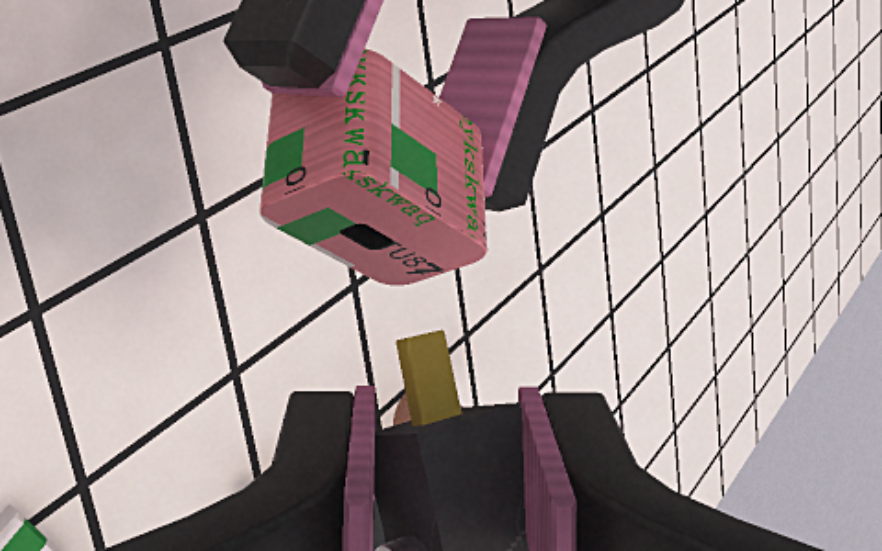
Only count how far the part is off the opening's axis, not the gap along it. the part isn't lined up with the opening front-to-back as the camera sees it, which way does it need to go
forward, toward the camera
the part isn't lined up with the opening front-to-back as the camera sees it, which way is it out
back, away from the camera
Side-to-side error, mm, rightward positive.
6.0 mm
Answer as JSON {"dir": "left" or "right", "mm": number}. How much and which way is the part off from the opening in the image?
{"dir": "right", "mm": 6.0}
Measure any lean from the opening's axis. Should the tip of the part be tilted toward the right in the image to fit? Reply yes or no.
yes
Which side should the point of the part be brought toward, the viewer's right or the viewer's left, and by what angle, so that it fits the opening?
The viewer's right, 12°
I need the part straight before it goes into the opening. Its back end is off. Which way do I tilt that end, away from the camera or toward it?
Toward the camera.
